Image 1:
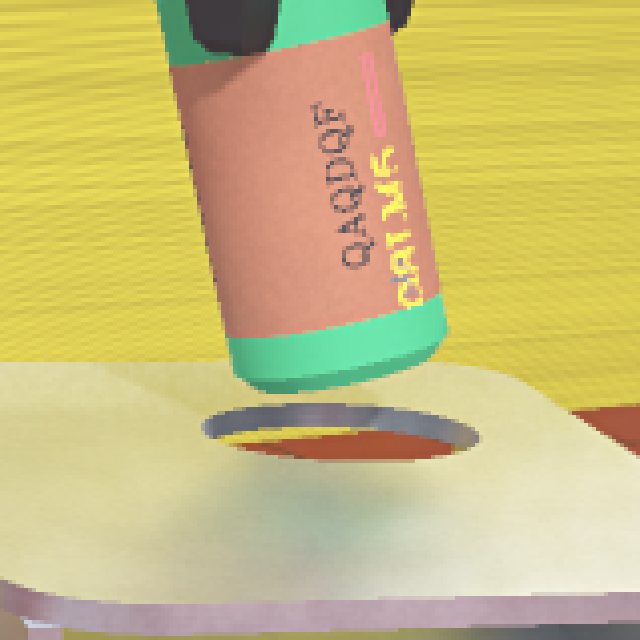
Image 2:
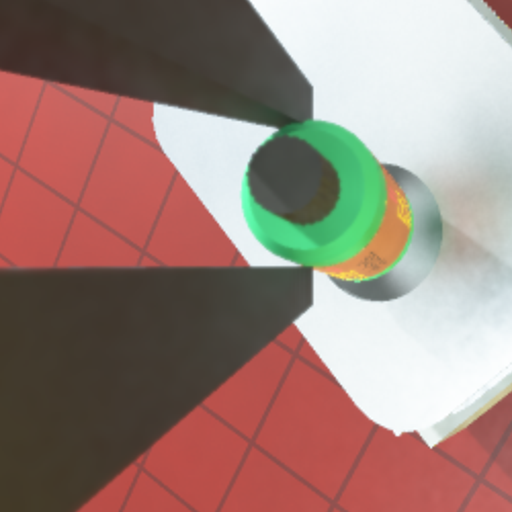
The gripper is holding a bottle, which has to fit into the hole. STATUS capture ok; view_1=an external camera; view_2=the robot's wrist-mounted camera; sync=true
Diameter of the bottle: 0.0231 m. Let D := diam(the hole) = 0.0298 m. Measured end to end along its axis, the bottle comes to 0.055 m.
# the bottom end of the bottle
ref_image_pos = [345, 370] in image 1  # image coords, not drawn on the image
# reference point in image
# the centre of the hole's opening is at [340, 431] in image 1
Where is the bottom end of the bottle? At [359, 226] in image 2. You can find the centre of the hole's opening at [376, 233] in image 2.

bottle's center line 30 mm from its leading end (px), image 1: [288, 88]
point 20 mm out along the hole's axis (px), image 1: [348, 243]
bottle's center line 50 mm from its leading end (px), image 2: [293, 181]
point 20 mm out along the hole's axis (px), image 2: [335, 229]
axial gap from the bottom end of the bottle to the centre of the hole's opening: 6.8 mm
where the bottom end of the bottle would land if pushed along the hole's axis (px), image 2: [372, 227]
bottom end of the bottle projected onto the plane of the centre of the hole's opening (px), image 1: [342, 433]
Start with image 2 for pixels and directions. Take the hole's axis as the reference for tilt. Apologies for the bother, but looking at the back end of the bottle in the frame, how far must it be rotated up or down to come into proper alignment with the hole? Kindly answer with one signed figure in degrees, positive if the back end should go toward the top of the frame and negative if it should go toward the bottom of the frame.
-7°
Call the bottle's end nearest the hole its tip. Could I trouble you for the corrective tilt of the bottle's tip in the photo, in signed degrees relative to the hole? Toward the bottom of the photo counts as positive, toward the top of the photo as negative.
-7°
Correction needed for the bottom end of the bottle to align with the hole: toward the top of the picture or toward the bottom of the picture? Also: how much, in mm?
down, 1.0 mm
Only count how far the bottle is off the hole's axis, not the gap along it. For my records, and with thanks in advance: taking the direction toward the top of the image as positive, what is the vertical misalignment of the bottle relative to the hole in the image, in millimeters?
+1.0 mm
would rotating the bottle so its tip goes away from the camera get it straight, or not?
no
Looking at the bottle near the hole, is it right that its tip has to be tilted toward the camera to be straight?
Yes
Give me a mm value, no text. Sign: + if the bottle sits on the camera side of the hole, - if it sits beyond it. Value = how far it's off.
-0.9
